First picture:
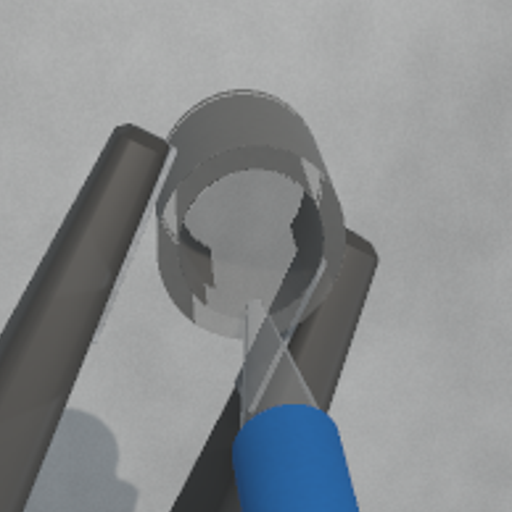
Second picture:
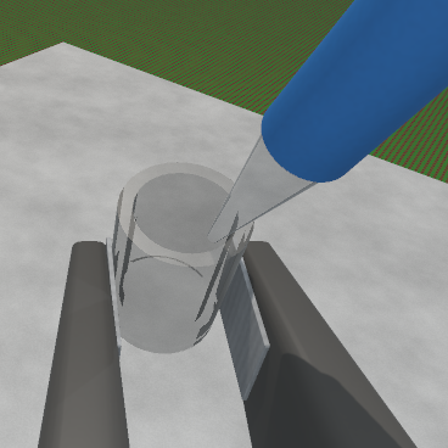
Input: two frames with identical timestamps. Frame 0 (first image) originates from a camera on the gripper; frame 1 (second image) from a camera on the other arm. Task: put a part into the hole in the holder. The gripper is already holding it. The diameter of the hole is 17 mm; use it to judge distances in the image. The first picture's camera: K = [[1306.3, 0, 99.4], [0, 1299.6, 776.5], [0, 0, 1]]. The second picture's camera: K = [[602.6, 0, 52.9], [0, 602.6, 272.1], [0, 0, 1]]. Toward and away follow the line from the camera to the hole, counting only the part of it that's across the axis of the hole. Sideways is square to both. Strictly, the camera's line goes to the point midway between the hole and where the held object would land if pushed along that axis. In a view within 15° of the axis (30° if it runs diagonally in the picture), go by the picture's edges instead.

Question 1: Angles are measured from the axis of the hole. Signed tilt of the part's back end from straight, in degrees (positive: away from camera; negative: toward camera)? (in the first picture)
+15.4°
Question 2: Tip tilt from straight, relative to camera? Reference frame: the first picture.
15.4° toward the camera.
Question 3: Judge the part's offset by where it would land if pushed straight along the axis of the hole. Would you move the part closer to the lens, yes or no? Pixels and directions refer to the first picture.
Yes
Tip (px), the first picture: [254, 306]
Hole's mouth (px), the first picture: [250, 246]
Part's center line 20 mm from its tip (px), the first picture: [277, 412]
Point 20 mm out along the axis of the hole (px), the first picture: [262, 305]
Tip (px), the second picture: [213, 236]
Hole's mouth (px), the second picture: [185, 211]
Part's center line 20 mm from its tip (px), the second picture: [280, 167]
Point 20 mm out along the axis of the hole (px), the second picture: [212, 114]
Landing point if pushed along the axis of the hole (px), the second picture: [212, 239]
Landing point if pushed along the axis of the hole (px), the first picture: [254, 304]
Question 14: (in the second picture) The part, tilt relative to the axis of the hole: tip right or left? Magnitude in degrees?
Left, 13.8°
